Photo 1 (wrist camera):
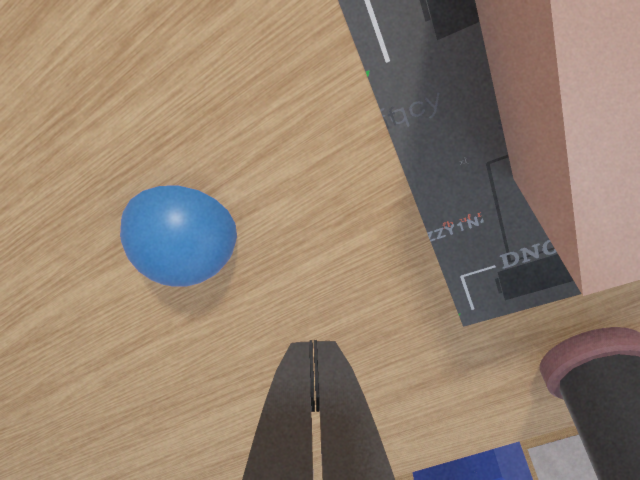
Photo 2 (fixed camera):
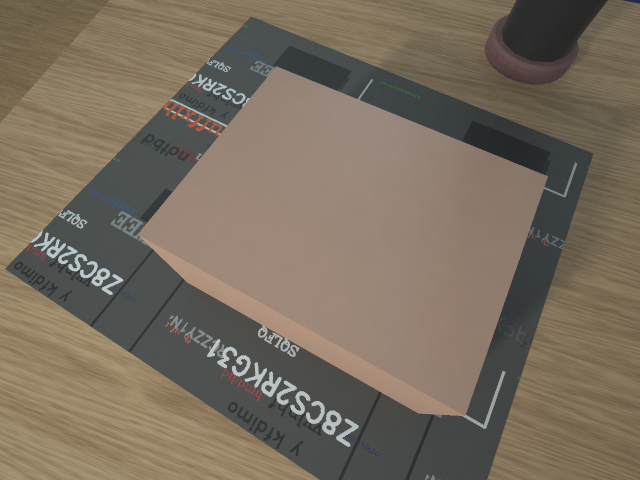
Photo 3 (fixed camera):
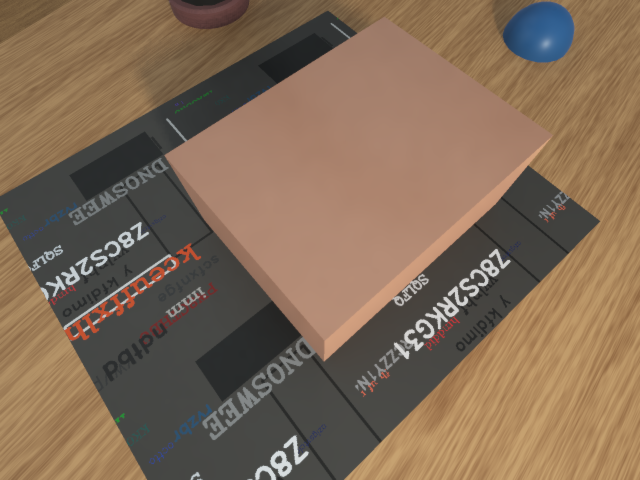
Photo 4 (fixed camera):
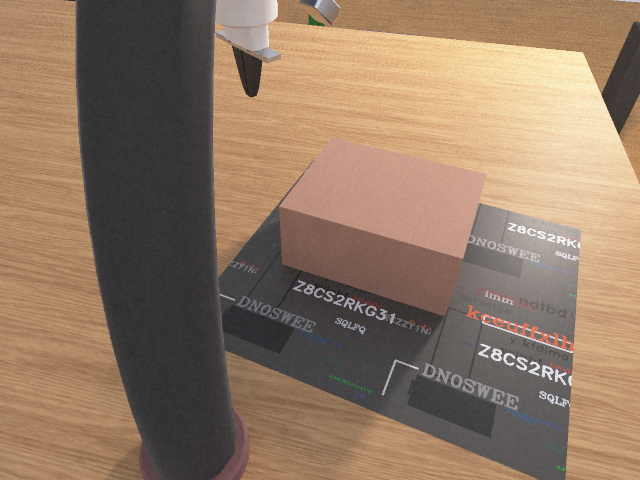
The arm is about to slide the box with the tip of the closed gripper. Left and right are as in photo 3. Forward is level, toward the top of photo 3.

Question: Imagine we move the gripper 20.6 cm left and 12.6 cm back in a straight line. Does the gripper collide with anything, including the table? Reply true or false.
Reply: false
